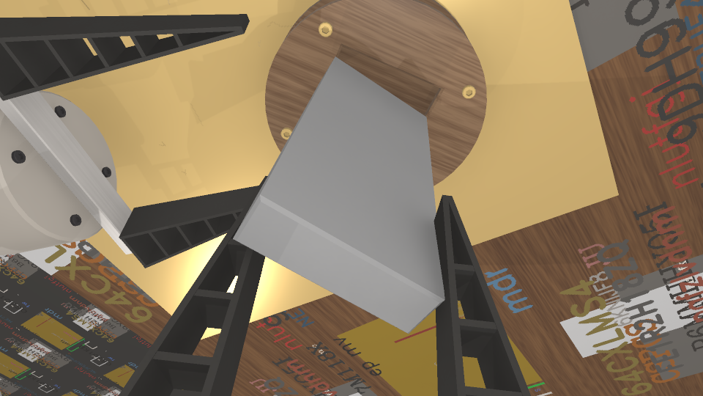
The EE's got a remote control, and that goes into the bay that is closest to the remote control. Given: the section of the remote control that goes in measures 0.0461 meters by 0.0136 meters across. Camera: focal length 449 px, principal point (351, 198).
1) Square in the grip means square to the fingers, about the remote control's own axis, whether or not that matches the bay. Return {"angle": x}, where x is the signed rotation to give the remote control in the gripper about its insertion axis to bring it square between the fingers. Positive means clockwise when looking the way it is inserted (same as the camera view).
{"angle": -27}
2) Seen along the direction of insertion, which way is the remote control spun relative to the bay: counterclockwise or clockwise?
It's spun clockwise.
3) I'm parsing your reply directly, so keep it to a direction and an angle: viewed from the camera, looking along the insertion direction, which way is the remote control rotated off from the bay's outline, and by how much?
clockwise 9°
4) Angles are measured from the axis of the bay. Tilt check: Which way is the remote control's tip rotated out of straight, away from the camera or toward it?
The tip is rotated 4° away from the camera.
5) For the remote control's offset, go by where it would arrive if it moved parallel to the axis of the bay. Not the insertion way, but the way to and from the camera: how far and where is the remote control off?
3.2 mm too far from the camera
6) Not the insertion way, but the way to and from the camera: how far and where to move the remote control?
3.2 mm closer to the camera
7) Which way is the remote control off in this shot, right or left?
It's off to the left.
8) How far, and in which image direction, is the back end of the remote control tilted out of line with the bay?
3° to the left
